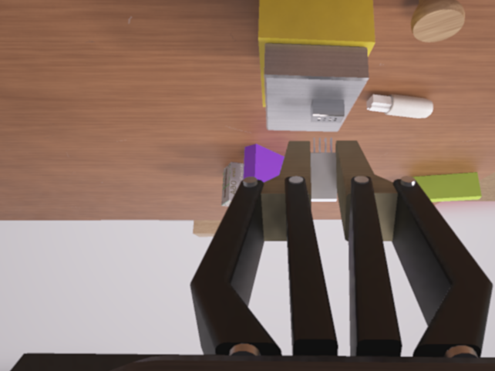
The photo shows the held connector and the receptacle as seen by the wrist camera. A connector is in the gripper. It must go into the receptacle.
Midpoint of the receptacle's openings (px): (327,119)
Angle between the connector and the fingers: 52°
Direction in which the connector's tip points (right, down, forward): [0.00, -0.97, 0.24]
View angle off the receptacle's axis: 70°
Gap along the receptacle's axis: 10.3 mm
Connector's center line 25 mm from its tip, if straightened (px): (323,193)
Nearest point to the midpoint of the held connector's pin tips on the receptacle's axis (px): (327,140)
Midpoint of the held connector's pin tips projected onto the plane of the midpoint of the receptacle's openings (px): (322,117)

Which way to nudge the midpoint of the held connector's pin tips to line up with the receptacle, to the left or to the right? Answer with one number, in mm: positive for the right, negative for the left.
2.3

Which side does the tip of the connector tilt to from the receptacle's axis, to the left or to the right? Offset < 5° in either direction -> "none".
none

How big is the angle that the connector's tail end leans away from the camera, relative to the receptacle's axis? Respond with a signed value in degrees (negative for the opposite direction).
0

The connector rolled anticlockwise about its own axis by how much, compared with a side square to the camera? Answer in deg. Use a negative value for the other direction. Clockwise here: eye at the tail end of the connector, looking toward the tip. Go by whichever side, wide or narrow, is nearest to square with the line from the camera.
-3
